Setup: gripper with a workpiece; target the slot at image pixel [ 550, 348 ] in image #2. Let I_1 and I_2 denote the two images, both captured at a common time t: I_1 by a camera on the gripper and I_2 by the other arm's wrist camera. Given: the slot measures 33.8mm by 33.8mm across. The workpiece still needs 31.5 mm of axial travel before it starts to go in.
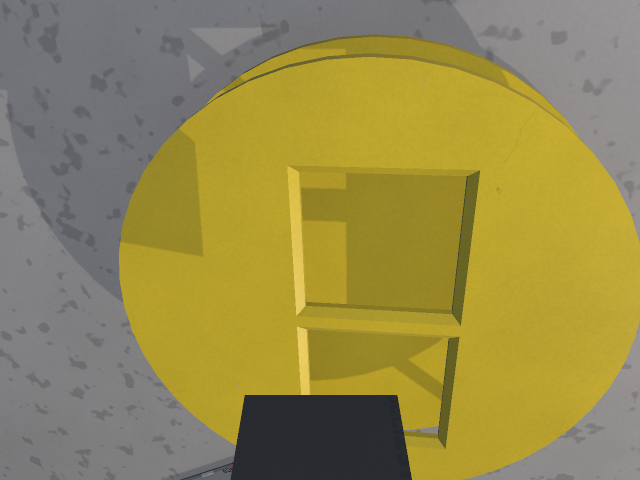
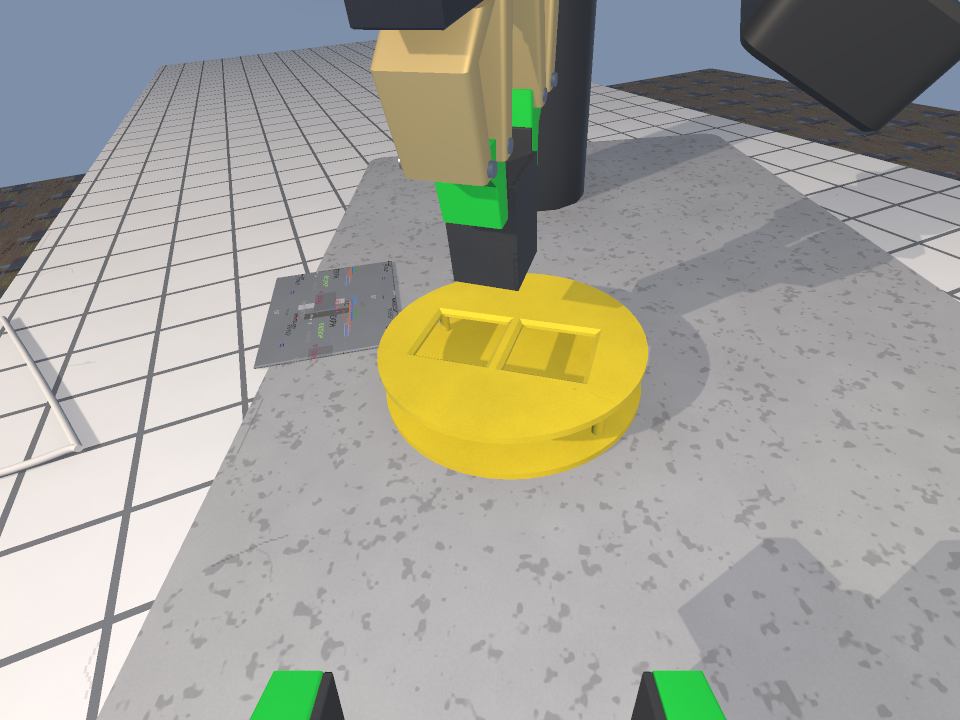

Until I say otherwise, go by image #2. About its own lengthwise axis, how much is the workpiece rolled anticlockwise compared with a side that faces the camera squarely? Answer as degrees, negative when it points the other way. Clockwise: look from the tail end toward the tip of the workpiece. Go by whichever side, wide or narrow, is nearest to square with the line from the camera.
-20.8

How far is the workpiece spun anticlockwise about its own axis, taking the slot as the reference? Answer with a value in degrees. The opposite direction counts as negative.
-1.3
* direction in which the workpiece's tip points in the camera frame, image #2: [0.07, 0.67, 0.74]
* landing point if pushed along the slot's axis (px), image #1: (338, 341)
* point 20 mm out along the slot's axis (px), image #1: (374, 305)
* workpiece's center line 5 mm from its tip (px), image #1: (321, 470)
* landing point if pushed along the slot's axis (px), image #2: (499, 328)
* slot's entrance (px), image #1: (379, 250)
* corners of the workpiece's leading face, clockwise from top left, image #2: (476, 244), (536, 252), (518, 291), (454, 281)

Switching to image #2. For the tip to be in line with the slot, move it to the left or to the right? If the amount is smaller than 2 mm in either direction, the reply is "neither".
right

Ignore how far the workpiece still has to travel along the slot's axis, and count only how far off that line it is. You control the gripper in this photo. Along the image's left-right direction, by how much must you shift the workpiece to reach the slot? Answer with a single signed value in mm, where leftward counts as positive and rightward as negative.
-22 mm
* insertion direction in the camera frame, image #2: [0.06, 0.77, 0.64]
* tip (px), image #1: (321, 448)

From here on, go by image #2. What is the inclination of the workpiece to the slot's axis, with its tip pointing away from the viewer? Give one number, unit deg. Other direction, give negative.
7.8

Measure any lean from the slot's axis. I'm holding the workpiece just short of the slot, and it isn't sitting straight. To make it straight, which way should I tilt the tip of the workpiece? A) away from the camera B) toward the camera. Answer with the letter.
B
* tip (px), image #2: (496, 266)

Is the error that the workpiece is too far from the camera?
Yes

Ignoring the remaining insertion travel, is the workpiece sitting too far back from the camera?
Yes.

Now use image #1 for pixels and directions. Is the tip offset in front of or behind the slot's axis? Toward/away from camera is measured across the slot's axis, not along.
behind

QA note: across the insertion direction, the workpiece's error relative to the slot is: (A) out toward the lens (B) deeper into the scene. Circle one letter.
B
